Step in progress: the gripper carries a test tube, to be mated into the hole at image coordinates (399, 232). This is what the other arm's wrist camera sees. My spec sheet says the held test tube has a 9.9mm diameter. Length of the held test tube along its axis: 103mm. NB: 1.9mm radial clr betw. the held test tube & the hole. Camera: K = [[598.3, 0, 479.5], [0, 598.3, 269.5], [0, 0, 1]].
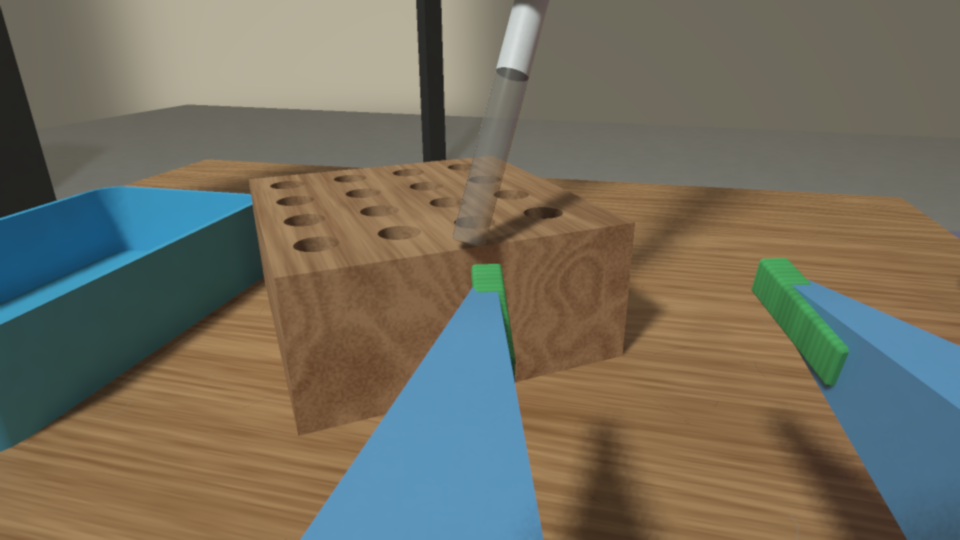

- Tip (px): (467, 243)
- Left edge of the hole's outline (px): (377, 233)
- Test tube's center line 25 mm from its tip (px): (489, 161)
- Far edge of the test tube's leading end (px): (465, 243)
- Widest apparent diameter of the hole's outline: 43 px
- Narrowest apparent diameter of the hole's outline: 14 px
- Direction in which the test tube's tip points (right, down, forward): [-0.25, 0.97, -0.02]
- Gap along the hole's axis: 2 mm
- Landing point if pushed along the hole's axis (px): (468, 250)
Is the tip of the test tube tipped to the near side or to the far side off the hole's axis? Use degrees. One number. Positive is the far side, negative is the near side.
-22.3
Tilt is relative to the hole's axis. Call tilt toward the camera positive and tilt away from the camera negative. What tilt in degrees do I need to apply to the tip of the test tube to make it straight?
-22.3°
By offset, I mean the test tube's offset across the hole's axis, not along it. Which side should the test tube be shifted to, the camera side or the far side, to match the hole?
The far side, 19 mm.
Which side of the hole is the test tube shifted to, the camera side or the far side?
The camera side, 19 mm.
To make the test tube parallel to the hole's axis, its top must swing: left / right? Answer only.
Left
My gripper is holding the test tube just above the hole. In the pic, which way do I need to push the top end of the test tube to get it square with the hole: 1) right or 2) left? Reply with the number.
2
